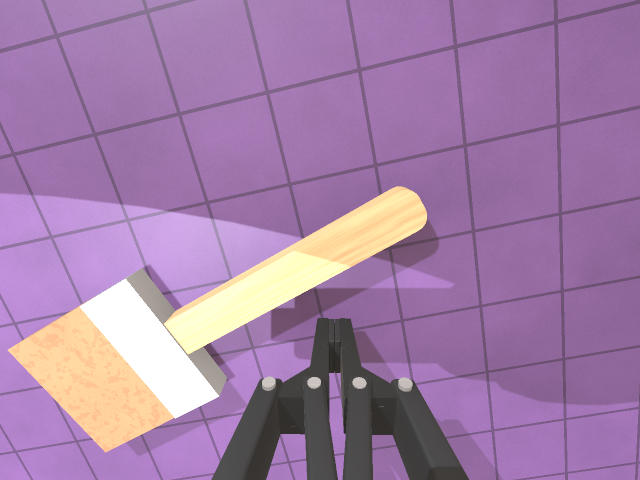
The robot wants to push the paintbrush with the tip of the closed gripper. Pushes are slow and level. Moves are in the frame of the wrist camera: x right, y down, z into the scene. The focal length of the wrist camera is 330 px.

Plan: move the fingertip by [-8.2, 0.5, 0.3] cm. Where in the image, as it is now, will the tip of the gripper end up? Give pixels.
[157, 343]

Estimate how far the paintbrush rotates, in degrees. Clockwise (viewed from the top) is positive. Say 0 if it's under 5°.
0

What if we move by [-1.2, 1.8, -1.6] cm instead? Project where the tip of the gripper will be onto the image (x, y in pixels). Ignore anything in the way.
[306, 390]
